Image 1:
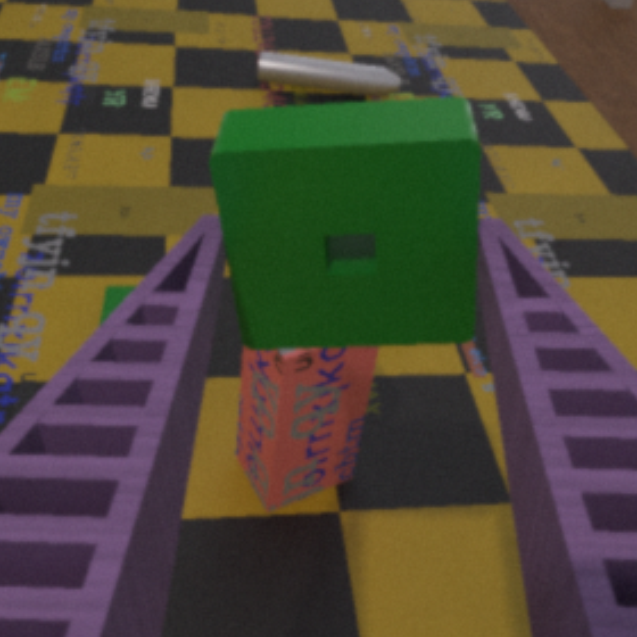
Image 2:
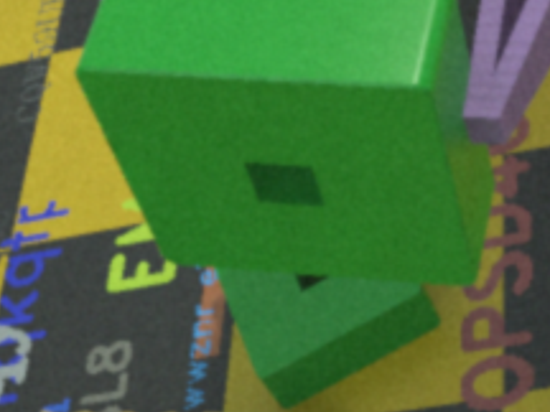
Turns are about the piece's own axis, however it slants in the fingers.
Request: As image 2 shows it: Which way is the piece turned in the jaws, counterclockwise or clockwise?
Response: Clockwise
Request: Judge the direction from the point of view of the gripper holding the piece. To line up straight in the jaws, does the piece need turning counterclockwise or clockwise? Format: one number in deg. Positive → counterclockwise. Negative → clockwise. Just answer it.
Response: -4
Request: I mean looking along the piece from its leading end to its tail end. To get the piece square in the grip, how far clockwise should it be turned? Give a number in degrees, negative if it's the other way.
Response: -4
